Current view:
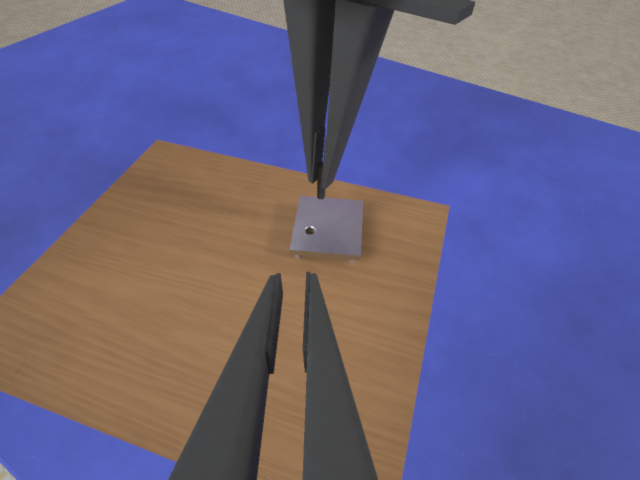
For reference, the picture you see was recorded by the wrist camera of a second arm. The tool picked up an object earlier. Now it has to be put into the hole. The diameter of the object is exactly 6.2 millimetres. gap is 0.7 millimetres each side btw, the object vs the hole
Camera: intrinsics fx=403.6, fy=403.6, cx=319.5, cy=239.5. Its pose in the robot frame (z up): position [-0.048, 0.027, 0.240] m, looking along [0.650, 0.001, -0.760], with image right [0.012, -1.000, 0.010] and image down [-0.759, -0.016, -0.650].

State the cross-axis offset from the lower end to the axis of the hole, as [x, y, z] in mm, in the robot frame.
[-12.8, 7.9, 0.0]
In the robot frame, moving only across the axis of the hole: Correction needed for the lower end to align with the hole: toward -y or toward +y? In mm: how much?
+y, 7.9 mm
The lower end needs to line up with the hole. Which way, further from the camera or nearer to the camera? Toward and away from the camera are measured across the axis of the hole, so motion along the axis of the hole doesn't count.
nearer
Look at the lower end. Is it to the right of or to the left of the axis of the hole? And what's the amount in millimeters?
right, 8.2 mm
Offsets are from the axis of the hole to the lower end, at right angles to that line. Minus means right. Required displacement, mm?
8.2 mm
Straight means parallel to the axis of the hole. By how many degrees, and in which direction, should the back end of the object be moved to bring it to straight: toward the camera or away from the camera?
3°, away from the camera
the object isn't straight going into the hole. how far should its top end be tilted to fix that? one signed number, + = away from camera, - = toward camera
+3°
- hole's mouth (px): [309, 230]
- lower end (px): [321, 196]
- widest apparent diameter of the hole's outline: 10 px
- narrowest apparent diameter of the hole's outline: 8 px
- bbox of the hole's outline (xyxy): [304, 226, 315, 234]
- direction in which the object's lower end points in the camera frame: [-0.02, 0.61, 0.79]
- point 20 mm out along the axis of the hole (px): [309, 211]
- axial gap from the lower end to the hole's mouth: 23.0 mm
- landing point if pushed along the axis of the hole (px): [320, 218]
